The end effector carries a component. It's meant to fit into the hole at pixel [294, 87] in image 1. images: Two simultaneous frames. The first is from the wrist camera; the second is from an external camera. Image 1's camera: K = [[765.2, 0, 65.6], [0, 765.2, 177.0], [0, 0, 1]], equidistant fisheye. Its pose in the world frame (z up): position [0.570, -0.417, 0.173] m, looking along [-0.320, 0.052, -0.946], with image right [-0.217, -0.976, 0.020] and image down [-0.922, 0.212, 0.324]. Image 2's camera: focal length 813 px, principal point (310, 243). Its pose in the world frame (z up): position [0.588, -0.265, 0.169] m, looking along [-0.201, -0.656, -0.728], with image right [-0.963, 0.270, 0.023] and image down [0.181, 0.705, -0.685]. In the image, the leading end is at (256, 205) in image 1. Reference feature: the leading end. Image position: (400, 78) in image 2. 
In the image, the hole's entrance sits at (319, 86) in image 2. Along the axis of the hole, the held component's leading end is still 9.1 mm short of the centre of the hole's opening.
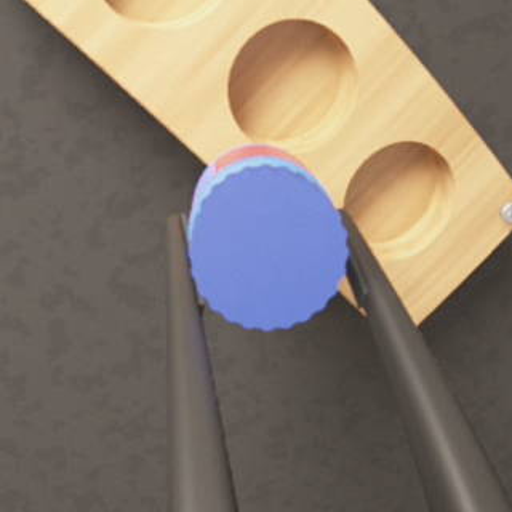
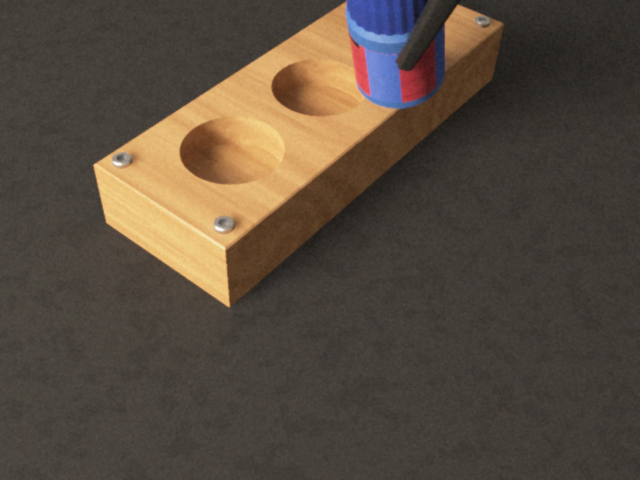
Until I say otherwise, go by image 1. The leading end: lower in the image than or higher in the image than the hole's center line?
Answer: lower
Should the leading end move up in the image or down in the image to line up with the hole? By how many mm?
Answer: 22.6 mm up
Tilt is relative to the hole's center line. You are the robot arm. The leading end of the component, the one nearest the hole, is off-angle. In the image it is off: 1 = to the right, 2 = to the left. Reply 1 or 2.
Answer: 1
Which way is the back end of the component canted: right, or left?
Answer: It's canted left.
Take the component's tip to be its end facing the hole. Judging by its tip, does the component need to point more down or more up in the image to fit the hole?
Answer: up
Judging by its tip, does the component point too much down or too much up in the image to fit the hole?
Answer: down
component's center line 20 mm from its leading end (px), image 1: (261, 225)
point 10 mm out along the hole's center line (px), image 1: (309, 98)
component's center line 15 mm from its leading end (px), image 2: (397, 41)
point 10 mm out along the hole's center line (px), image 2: (320, 58)
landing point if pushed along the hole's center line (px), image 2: (397, 103)
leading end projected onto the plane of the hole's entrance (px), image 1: (245, 190)
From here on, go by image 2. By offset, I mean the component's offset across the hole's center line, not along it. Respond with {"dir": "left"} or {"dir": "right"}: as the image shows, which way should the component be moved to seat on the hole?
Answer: {"dir": "left"}
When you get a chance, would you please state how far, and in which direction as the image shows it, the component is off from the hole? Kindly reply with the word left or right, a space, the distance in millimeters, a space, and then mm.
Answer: right 23.6 mm
